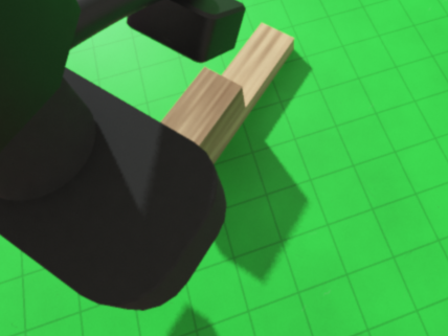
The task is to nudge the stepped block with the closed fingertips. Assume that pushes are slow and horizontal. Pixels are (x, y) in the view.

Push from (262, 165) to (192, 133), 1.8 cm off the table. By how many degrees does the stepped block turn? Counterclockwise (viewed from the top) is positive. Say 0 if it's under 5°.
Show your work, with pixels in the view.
In the view, it goes mostly left.
The center of mass is at (219, 106).
The push's line passes below the center of mass.
Pushing left, below the center of mass, turns it clockwise.
Answer: -25
